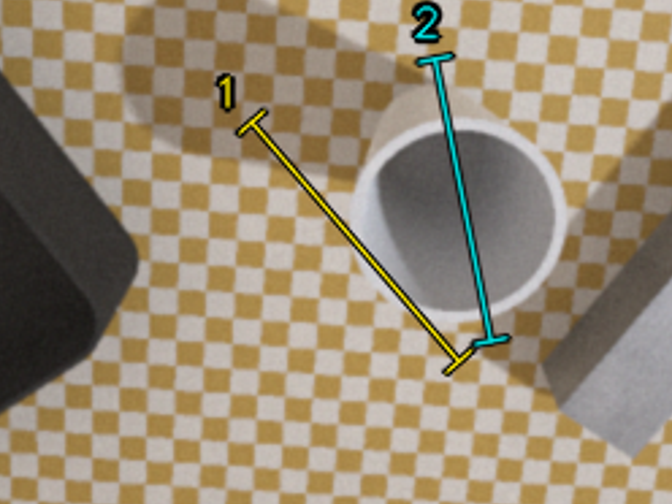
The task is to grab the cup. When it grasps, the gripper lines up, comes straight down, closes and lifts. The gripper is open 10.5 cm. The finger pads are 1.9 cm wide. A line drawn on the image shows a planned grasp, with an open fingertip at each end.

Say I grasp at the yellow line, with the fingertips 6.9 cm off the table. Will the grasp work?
No.
